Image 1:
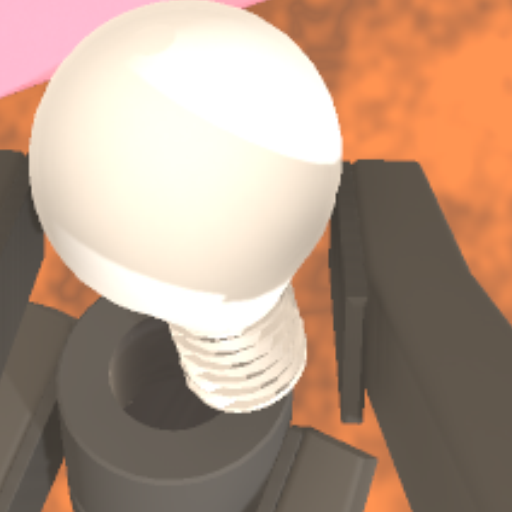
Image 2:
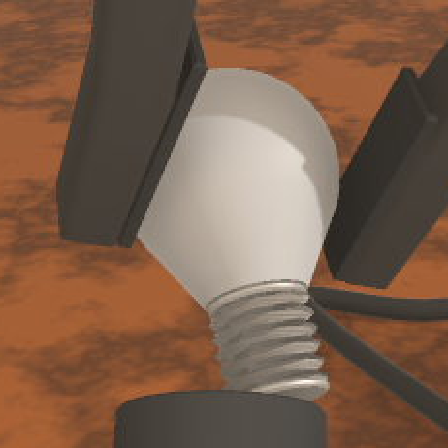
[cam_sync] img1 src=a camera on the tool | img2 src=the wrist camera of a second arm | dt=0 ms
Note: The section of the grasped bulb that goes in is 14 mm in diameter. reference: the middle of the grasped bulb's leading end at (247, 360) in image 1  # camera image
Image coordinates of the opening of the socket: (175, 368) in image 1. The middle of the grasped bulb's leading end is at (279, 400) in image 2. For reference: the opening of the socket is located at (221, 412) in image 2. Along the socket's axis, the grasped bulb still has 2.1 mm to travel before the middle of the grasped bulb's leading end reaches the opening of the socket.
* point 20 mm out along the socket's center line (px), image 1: (172, 258)
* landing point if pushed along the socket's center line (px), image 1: (246, 371)
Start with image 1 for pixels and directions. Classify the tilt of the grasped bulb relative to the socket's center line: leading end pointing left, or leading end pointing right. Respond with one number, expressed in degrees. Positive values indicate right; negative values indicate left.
11
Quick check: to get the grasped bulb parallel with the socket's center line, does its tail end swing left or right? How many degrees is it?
right, 11°
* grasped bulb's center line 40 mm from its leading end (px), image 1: (168, 93)
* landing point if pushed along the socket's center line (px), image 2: (278, 417)
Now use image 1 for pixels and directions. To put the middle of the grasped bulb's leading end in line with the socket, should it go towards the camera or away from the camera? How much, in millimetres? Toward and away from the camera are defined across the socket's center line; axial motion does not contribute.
away, 0.6 mm
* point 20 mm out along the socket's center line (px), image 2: (225, 261)
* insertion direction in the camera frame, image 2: [0.00, 0.93, -0.36]
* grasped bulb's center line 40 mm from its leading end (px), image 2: (219, 125)
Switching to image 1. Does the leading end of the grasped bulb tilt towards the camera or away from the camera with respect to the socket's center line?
towards
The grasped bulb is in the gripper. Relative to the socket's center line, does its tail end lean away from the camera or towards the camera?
away
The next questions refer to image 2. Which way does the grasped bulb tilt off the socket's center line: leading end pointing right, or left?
right
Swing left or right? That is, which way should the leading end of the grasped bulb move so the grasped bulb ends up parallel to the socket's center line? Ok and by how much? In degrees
left, 13°
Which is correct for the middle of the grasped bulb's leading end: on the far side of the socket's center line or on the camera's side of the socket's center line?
far side
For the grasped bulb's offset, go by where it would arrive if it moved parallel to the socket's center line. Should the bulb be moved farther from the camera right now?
No
